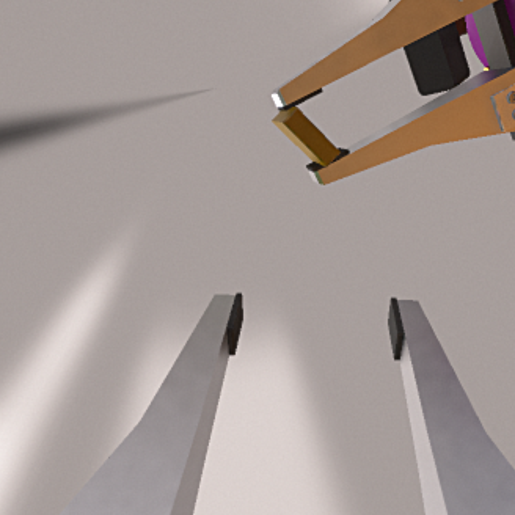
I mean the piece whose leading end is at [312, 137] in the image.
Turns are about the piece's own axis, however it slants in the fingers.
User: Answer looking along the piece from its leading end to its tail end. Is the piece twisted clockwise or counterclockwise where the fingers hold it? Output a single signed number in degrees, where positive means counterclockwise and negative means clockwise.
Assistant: 19.6

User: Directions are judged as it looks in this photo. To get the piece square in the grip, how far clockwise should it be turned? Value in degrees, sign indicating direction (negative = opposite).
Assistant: 19.6

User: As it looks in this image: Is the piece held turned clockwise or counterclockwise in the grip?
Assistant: counterclockwise

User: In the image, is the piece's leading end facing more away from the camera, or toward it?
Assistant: toward
